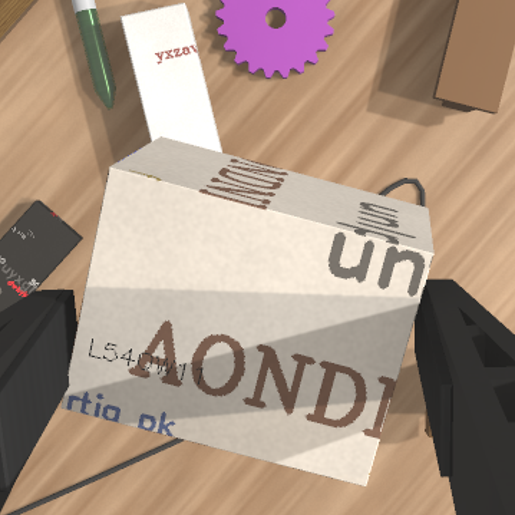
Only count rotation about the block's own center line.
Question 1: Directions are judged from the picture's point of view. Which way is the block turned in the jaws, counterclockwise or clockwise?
clockwise
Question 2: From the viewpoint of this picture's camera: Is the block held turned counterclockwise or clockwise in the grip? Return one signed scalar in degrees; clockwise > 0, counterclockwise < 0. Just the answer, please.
16
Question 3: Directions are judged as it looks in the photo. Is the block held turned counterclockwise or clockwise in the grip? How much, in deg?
16 deg clockwise
